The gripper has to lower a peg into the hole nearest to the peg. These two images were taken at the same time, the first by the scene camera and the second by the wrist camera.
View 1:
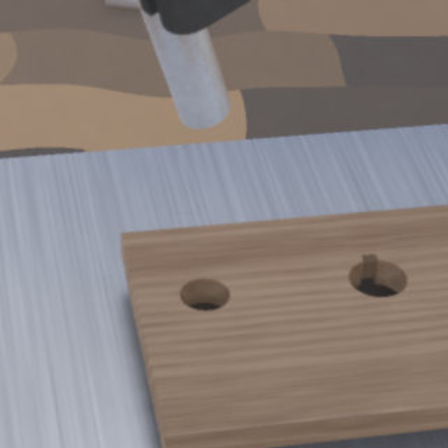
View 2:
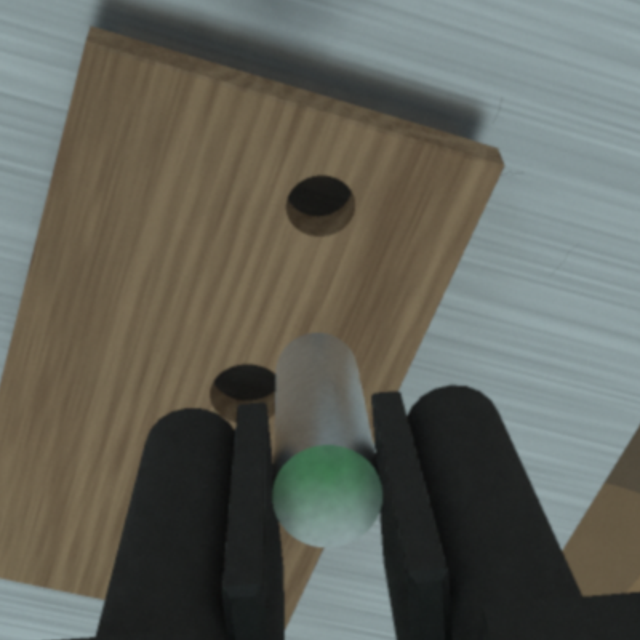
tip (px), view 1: (205, 109)
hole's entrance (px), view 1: (204, 294)
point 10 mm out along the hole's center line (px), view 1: (206, 250)
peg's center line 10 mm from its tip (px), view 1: (188, 61)
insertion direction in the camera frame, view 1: [-0.03, 0.67, 0.74]
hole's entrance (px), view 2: (320, 206)
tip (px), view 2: (316, 372)
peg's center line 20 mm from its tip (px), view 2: (322, 439)
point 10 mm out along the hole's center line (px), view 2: (324, 244)
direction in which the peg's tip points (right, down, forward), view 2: [0.00, -0.23, 0.97]
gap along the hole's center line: 40.1 mm
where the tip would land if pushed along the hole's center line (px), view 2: (302, 191)
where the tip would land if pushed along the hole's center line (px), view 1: (200, 305)
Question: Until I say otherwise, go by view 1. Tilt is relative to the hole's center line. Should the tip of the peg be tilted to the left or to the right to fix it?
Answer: The tip should be tilted to the left.
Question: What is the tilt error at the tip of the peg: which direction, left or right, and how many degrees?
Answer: Right, 16.1°
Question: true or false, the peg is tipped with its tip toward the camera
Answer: false
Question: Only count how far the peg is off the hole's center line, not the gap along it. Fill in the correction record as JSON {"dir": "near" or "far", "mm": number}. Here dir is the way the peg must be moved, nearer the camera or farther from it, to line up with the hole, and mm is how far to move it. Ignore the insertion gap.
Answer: {"dir": "far", "mm": 3.2}
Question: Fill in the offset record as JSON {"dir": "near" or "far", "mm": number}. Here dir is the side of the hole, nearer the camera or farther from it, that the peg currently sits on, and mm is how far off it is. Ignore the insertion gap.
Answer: {"dir": "near", "mm": 3.2}
